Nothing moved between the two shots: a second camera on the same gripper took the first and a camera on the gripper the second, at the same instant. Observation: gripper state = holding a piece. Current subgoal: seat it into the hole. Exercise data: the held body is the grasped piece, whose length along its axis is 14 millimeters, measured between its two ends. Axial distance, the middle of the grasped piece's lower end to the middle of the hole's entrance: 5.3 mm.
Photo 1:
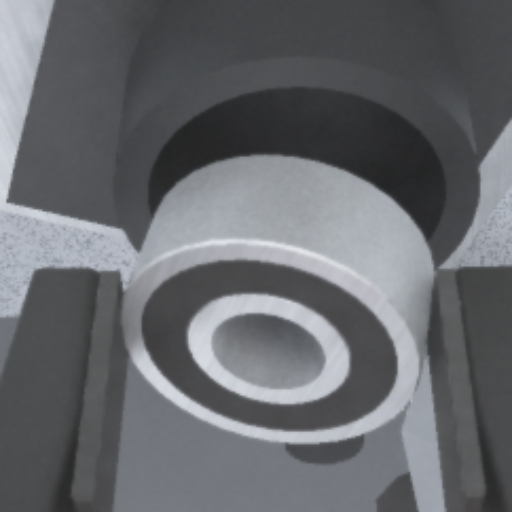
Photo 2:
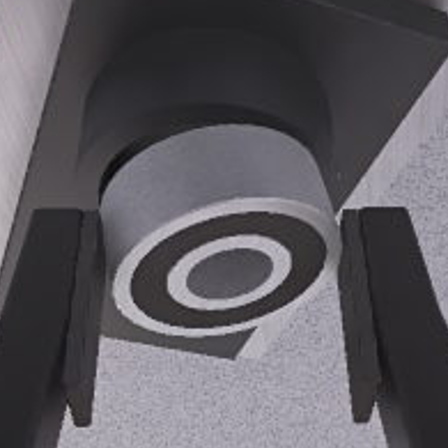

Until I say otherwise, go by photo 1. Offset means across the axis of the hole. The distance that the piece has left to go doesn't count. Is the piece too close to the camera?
No.
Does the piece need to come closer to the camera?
Yes.
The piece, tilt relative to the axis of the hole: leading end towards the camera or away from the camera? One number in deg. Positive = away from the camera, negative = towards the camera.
3.2
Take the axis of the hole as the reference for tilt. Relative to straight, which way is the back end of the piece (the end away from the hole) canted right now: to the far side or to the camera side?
Camera side
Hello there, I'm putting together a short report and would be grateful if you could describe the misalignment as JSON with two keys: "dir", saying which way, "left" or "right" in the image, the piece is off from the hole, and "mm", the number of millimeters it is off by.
{"dir": "left", "mm": 0.9}
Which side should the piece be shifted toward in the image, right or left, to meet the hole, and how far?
Right, 0.9 mm
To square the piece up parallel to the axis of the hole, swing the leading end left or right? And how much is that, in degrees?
left, 11.3°
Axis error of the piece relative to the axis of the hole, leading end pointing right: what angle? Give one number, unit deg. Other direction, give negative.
11.3
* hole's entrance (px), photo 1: (297, 202)
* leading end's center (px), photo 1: (290, 266)
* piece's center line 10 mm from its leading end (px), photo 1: (274, 328)
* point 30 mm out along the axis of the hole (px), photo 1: (301, 411)
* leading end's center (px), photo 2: (211, 203)
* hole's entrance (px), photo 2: (207, 202)
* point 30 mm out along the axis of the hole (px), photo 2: (205, 359)
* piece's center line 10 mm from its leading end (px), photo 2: (224, 254)
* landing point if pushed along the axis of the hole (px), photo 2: (211, 178)
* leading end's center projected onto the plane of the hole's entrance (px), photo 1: (290, 235)
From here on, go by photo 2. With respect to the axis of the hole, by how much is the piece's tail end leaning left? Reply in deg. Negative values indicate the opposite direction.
-11.4
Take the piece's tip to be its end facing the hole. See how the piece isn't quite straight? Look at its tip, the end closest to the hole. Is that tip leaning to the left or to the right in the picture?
Left
